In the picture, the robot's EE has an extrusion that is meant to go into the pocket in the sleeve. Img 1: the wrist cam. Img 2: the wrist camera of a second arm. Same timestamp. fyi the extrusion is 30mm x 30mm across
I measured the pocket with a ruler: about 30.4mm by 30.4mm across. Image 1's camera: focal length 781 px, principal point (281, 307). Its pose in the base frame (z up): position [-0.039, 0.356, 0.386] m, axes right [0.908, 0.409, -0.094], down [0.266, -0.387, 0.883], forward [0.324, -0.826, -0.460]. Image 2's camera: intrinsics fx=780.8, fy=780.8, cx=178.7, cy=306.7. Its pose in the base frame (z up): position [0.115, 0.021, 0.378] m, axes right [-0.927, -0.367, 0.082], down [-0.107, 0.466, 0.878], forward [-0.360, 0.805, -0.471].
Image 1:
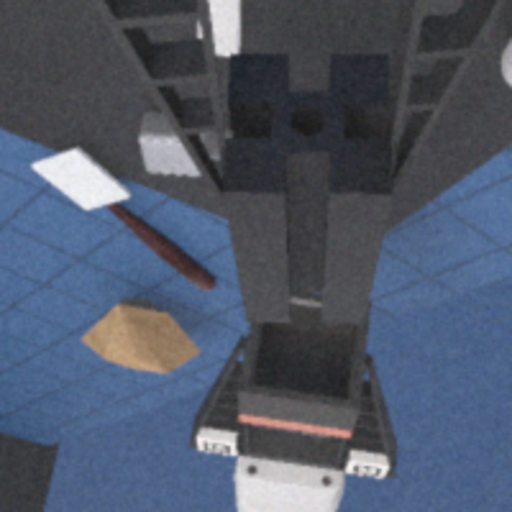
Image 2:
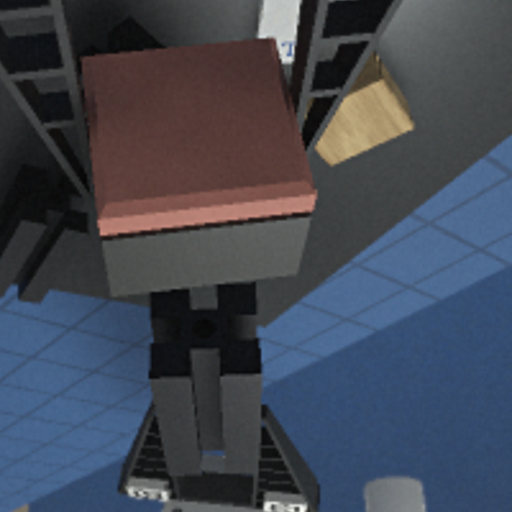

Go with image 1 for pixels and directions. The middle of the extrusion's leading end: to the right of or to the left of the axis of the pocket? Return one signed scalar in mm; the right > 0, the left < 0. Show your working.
Leading end at (306, 269), pocket at (306, 345)
Gap along the axis ≈ 52.9 mm
Pushed straight in, it lands at (295, 352)
Its miss has a component of 10.2 px to the left
Scale that way ≈ 3.1 px/mm
Offset = 10.2 / 3.1 = 3.3 mm
=> -3.3
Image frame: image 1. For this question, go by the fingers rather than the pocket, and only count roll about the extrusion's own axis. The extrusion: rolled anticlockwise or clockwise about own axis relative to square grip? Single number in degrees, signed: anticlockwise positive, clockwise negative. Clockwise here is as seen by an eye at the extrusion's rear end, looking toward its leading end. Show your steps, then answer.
Across its leading end, its midline runs from (248, 268) to (363, 270)
Square in the fingers, that would run from (249, 276) to (362, 263)
So it's rolled about 8° clockwise
=> -8
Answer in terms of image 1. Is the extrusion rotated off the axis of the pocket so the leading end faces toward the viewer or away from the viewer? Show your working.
If it were straight, the extrusion would be seen about 31° from end-on
It's seen about 24° from end-on
Its rear end leans 31 - 24 = 7° toward the viewer, so its leading end points away from the viewer
=> Away
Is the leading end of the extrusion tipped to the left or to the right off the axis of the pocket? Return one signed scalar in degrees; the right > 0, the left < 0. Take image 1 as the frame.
+3
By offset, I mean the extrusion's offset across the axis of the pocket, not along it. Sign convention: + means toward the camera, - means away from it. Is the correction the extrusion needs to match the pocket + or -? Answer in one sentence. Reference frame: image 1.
The correction is -.
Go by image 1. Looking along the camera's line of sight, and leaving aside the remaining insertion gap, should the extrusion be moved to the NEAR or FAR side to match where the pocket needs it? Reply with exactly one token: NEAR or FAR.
FAR
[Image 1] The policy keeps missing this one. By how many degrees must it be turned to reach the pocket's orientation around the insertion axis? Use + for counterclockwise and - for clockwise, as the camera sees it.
-7°
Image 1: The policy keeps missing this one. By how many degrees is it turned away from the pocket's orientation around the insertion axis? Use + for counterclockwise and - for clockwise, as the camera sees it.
7°
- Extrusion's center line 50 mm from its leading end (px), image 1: (307, 169)
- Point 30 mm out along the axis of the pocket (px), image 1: (313, 301)
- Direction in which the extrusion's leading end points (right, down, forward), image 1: [0.02, 0.36, 0.93]
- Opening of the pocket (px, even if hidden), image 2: (191, 209)
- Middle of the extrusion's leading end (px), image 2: (204, 328)
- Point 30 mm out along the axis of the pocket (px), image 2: (190, 278)
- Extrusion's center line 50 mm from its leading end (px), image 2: (210, 411)
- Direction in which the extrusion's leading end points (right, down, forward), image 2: [-0.07, -0.56, -0.82]
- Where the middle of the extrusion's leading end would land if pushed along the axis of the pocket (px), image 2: (208, 219)
